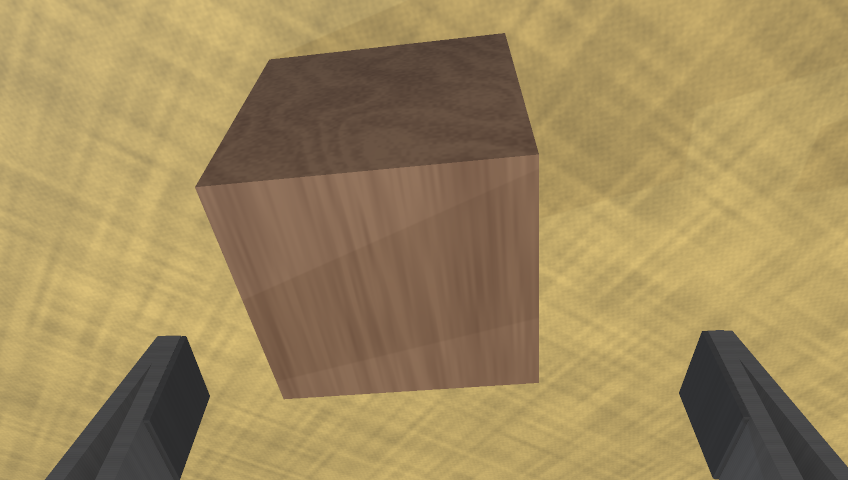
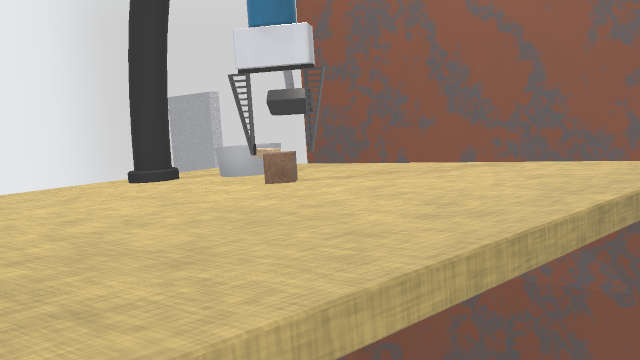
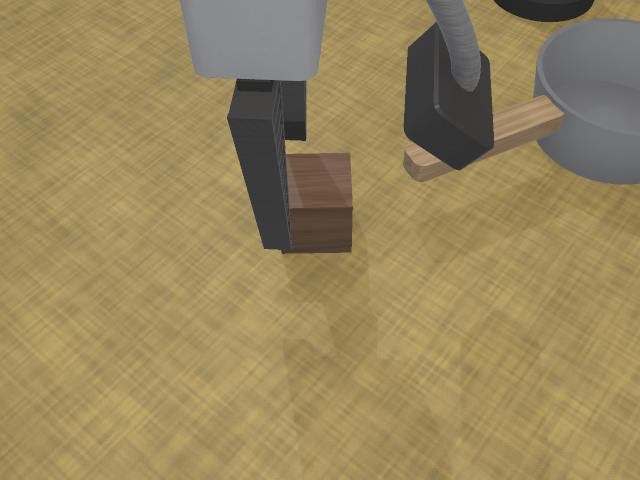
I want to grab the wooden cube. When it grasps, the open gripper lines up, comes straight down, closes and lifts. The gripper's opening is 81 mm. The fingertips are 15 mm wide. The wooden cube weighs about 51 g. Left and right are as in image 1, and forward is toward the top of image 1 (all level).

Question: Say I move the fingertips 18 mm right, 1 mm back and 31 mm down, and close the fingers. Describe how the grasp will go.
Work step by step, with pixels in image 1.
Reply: Open fingertips: (334, 253) and (727, 248)
Their height above the table: 12 mm
Way in: a finger hits the wooden cube at (313, 396).
Answer: A finger hits the wooden cube on the way in.

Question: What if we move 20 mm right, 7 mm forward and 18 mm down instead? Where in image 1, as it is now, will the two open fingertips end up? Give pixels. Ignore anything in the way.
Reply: (328, 267) and (777, 261)

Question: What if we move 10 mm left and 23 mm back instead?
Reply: (176, 446) and (603, 444)

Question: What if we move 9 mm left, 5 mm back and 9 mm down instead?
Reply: (169, 347) and (613, 343)

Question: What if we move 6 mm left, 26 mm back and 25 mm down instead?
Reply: (234, 355) and (594, 352)
